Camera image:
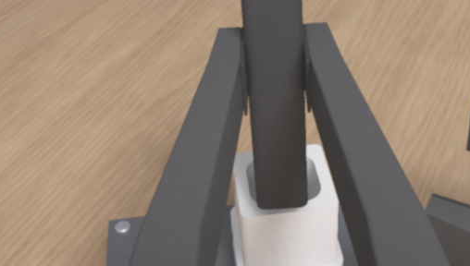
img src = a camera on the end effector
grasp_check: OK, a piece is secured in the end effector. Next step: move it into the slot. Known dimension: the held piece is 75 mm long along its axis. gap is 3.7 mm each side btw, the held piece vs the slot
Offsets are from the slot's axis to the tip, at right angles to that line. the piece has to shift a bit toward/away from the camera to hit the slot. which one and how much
away, 12.6 mm

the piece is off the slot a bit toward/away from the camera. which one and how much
toward, 12.6 mm

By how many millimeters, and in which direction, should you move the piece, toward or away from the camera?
12.6 mm away from the camera

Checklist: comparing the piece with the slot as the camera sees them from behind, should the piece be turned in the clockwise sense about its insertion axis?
No

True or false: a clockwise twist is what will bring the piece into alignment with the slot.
False
